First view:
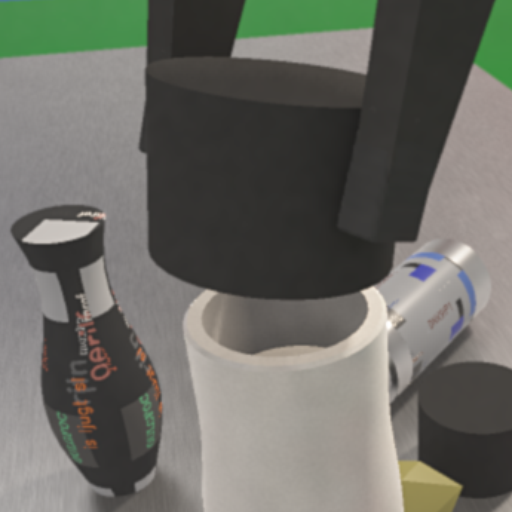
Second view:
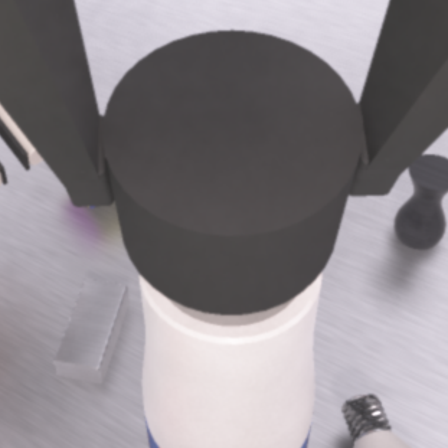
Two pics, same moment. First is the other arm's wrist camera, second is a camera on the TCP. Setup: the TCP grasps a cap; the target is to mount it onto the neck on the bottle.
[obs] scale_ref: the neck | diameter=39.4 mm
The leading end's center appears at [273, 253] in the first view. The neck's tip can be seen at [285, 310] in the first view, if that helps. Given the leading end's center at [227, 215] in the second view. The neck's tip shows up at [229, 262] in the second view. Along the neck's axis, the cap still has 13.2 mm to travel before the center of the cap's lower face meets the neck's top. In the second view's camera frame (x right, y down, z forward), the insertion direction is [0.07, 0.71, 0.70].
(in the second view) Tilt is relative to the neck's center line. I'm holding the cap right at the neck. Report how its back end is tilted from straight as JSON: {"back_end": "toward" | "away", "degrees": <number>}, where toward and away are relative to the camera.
{"back_end": "toward", "degrees": 11}
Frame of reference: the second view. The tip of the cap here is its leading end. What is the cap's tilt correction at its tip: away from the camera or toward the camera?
The tip needs 11° toward the camera.
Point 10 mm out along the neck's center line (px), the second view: [229, 232]
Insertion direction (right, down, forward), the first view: [0.01, 0.83, 0.56]
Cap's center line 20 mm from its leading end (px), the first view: [279, 144]
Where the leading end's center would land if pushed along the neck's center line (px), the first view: [279, 314]
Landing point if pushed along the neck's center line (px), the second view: [227, 255]
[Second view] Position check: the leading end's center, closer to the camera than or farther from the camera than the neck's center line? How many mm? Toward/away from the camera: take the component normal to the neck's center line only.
1.8 mm farther
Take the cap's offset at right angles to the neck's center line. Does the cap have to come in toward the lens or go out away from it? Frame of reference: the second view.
in
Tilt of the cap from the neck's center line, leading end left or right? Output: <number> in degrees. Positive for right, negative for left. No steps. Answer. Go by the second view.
-1
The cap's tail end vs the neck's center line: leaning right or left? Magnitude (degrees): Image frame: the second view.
1° right
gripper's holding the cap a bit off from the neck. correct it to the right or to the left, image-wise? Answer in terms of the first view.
to the right
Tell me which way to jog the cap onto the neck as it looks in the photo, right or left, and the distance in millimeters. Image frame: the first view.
Right, 1.2 millimeters
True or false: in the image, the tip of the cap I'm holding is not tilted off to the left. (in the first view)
False
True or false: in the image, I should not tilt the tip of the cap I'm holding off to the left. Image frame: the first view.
True
